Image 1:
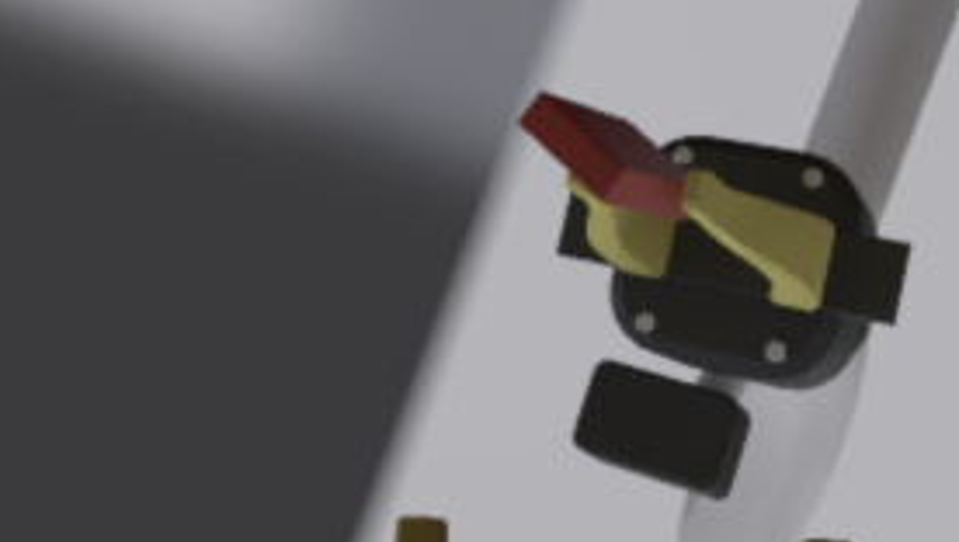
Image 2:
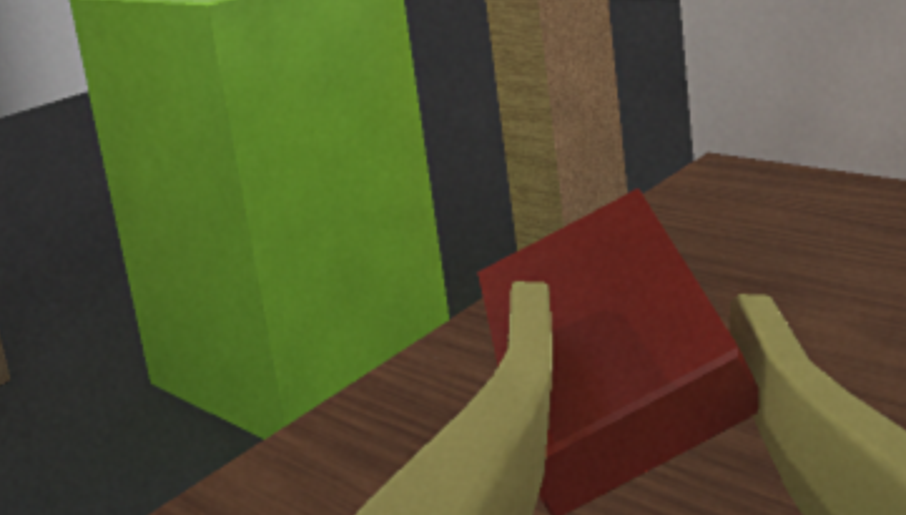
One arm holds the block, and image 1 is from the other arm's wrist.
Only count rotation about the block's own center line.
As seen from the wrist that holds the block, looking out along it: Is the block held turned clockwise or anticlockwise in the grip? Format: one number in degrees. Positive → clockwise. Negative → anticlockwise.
-29.8
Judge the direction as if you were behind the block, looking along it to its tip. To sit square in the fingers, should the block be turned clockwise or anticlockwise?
clockwise
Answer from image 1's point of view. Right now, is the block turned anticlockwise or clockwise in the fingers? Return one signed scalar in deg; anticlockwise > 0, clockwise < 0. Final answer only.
-29.8
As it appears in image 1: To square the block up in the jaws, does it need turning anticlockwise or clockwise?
anticlockwise
